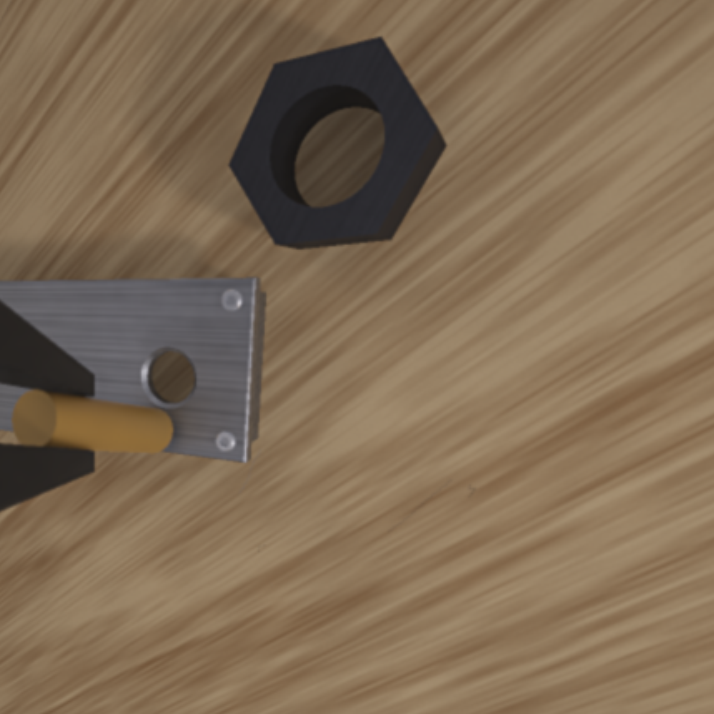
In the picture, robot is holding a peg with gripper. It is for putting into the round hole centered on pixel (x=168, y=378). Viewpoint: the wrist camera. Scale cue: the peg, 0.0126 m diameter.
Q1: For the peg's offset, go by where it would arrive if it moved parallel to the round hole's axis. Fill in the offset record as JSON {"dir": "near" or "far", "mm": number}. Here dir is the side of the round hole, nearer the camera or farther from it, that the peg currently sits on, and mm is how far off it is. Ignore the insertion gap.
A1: {"dir": "far", "mm": 8.5}
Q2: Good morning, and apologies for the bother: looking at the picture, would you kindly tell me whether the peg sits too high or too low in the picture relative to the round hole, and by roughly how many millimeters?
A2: Too low, by 12.5 mm
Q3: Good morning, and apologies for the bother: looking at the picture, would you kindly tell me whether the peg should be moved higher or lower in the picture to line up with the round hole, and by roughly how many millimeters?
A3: Higher, by 12.5 mm
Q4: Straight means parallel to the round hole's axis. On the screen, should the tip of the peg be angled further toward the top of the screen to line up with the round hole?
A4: Yes
